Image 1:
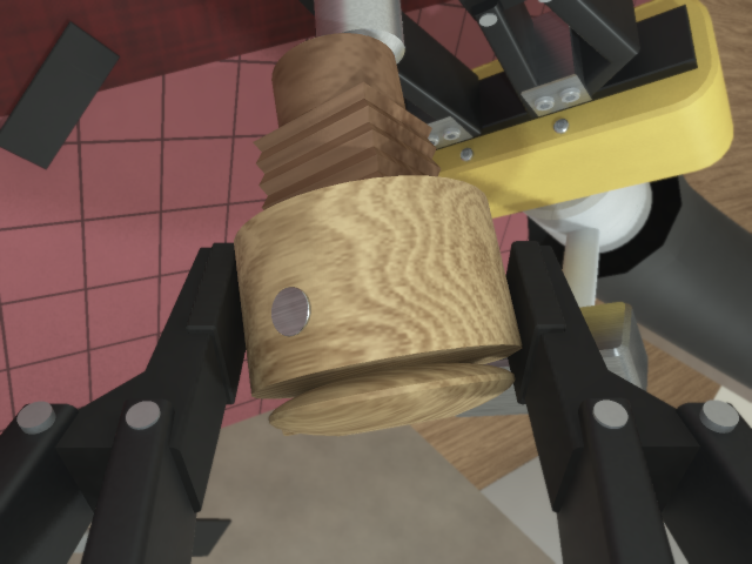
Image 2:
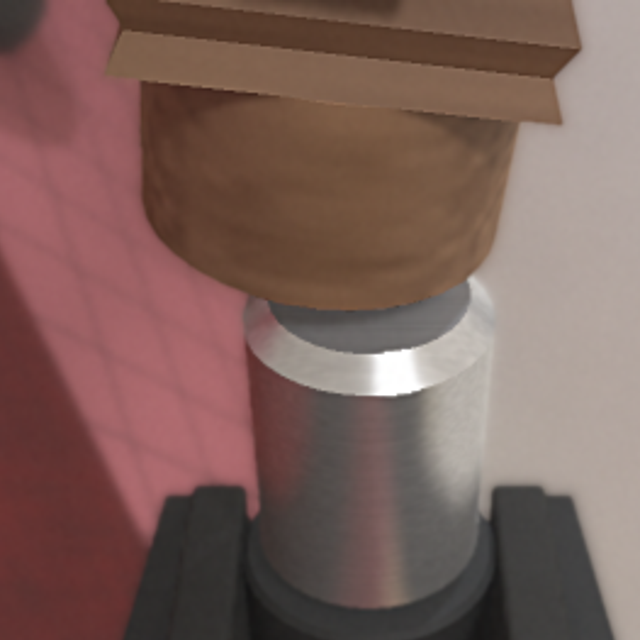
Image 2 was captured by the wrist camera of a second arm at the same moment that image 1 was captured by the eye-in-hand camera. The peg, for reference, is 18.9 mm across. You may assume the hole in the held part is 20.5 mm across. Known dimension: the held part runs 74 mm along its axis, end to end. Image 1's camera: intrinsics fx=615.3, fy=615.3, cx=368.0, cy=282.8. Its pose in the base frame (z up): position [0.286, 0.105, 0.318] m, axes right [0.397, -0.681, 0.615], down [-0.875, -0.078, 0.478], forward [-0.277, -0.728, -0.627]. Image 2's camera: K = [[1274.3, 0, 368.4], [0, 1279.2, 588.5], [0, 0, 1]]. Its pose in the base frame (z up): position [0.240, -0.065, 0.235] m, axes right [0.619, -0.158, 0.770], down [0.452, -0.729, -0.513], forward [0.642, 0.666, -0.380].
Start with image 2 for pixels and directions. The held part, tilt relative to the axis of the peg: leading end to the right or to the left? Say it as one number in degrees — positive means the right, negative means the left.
-7
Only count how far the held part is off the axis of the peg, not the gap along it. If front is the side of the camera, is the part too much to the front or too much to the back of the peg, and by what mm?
Too much to the back, 5.8 mm.
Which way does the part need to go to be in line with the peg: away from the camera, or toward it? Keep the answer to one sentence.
It needs to go toward the camera.
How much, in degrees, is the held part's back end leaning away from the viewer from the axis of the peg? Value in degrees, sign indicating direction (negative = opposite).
0
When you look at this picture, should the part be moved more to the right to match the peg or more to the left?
right
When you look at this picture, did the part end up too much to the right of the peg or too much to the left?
left
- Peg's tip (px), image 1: (361, 62)
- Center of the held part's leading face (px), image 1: (334, 73)
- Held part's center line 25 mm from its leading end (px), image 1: (353, 181)
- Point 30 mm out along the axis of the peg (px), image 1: (372, 195)
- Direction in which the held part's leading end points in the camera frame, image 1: [-0.17, -0.96, 0.24]
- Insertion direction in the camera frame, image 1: [-0.08, -0.98, 0.18]
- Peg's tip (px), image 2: (368, 291)
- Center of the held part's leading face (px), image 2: (321, 206)
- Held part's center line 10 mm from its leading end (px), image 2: (334, 75)
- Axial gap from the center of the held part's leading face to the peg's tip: 3.4 mm
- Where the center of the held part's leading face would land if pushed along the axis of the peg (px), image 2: (322, 247)
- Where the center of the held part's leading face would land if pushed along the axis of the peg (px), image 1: (333, 58)
